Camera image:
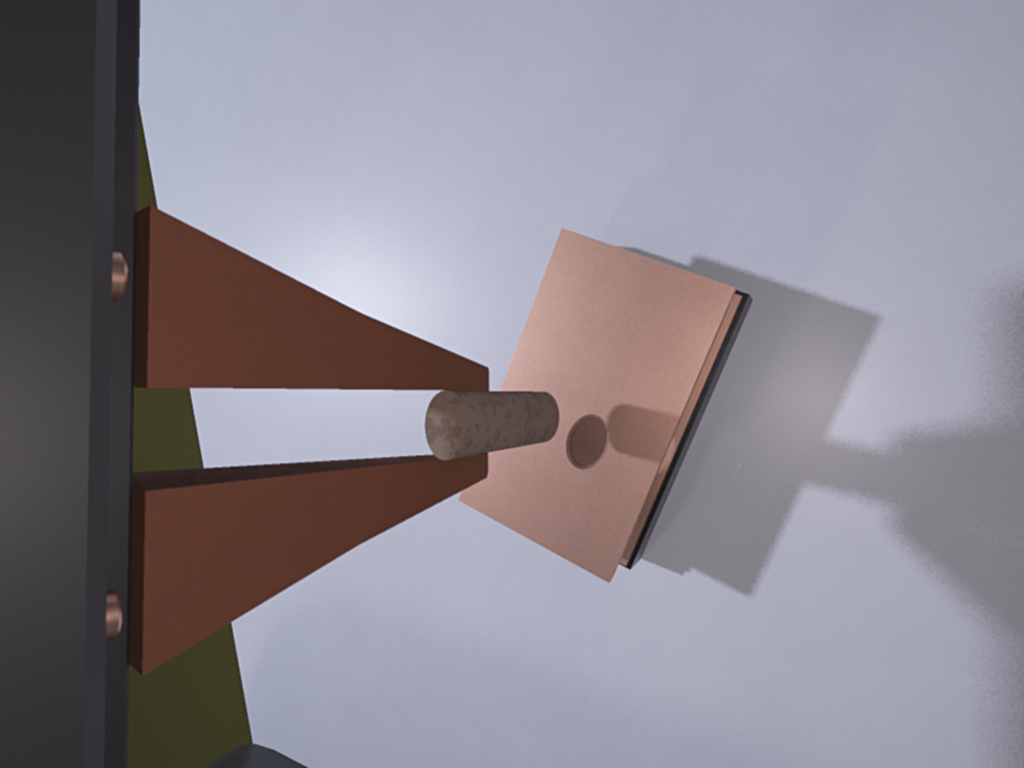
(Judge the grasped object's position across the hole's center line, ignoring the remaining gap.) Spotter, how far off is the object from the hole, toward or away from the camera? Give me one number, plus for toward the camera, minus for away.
-4.2 mm

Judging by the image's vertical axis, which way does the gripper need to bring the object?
Down

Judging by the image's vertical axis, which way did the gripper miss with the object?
Up

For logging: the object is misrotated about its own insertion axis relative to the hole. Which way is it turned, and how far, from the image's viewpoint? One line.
counterclockwise 22 degrees

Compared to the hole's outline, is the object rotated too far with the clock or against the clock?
against
